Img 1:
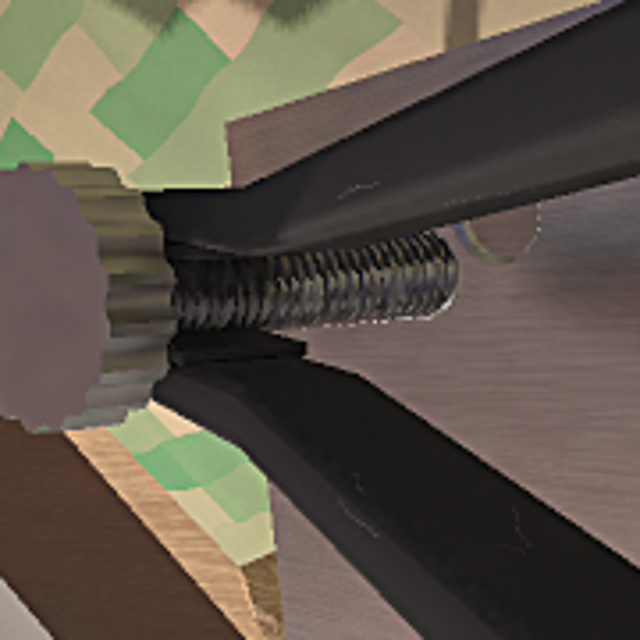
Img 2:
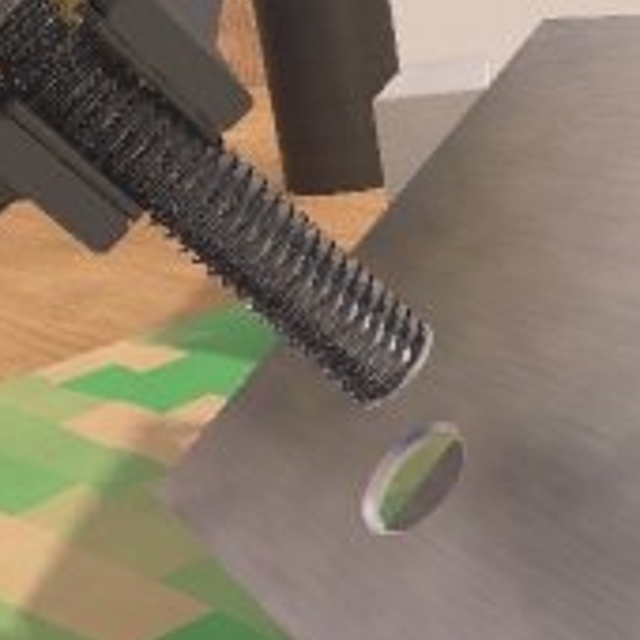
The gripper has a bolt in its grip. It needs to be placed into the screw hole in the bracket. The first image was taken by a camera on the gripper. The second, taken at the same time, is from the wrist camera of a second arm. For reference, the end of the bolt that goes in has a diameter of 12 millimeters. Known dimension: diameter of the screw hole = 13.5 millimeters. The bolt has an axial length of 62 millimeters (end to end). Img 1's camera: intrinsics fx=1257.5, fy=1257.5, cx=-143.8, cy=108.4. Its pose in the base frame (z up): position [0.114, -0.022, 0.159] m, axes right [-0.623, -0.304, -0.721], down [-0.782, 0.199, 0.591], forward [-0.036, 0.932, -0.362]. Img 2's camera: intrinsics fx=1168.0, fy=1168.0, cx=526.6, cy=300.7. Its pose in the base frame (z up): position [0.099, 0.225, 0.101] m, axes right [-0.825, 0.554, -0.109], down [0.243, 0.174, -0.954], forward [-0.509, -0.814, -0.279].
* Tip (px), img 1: [423, 271]
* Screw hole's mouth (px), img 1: [492, 207]
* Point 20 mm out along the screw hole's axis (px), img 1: [367, 211]
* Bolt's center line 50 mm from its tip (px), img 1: [113, 291]
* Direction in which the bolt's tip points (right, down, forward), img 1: [0.89, 0.02, 0.45]
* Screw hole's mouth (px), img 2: [413, 476]
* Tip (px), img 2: [397, 368]
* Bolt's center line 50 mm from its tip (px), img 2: [30, 41]
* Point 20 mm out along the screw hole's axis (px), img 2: [294, 377]
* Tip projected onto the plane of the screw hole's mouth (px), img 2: [460, 425]
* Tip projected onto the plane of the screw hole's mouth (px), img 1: [493, 268]
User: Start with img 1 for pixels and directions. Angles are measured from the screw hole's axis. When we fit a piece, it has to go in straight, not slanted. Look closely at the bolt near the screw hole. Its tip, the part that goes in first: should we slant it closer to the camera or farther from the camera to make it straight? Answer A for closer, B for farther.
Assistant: A
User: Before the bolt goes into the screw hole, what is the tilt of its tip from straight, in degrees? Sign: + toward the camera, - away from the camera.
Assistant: -9°
